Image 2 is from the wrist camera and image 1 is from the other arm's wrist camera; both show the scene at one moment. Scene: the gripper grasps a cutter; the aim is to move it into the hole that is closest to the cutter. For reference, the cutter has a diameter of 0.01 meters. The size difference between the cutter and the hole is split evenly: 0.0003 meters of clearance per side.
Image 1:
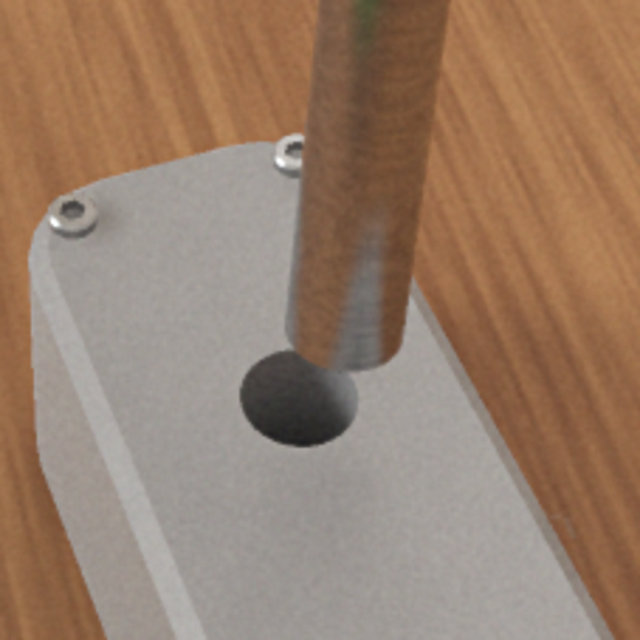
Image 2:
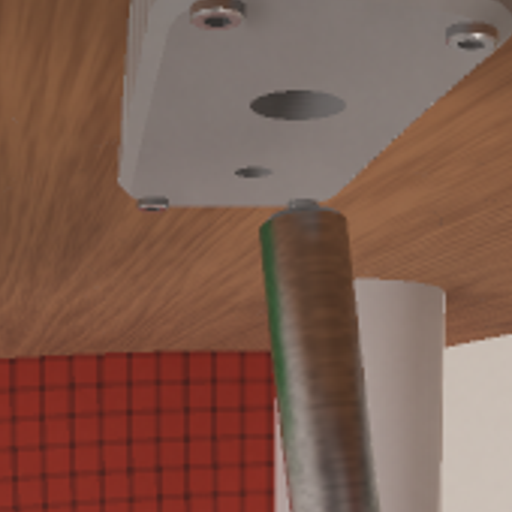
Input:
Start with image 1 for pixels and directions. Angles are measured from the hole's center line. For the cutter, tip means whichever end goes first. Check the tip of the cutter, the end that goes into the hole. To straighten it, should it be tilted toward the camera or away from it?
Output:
Away from it

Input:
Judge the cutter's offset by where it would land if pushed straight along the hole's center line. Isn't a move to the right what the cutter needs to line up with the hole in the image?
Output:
No

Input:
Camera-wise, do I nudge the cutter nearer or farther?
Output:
farther
